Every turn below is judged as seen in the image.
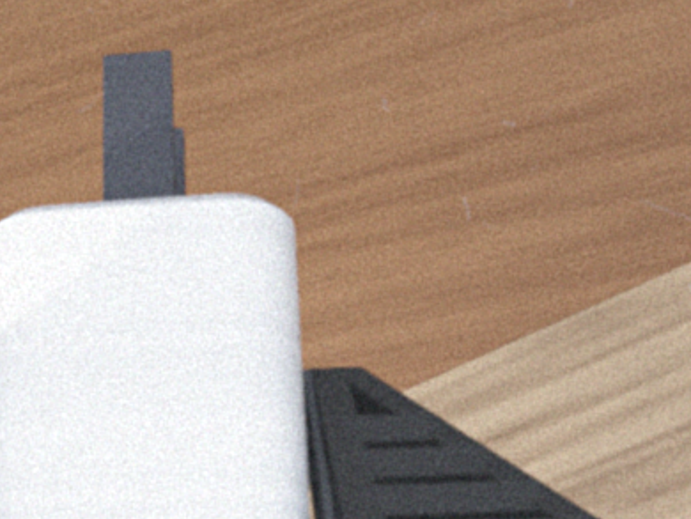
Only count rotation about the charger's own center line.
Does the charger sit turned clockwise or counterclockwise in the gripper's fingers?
counterclockwise
